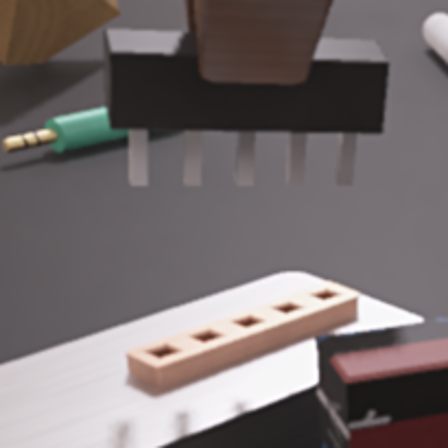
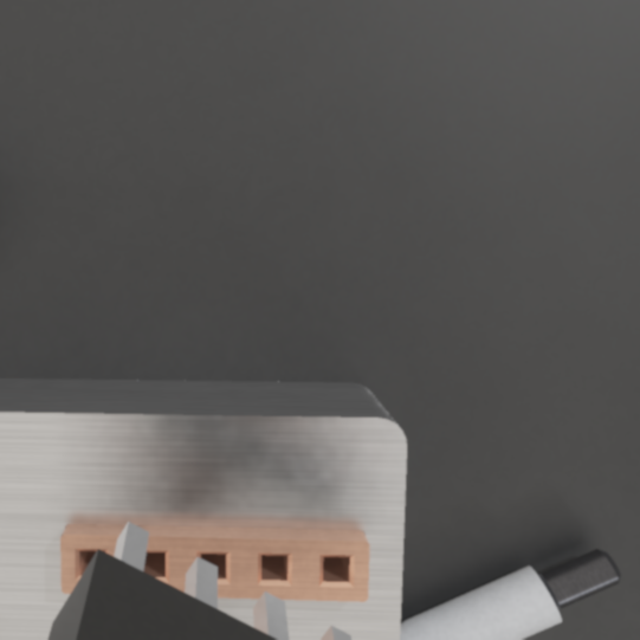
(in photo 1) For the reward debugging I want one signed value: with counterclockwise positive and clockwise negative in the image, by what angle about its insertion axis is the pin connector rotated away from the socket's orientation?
-29°

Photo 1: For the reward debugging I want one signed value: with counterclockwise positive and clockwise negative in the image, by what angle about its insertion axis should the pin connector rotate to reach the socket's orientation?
29°

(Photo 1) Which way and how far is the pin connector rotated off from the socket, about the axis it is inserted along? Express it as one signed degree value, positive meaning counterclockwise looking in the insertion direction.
-29°

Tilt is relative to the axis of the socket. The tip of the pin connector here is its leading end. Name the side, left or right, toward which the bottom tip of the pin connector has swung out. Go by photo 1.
left

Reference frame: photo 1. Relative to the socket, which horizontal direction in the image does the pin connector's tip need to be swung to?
Right

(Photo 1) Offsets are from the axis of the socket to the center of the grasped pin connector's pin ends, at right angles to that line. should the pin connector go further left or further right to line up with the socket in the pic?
further left

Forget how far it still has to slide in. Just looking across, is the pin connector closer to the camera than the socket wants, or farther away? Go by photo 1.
farther away

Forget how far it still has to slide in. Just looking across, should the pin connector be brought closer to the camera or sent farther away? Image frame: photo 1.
closer

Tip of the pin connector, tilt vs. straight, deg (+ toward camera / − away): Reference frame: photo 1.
-9°
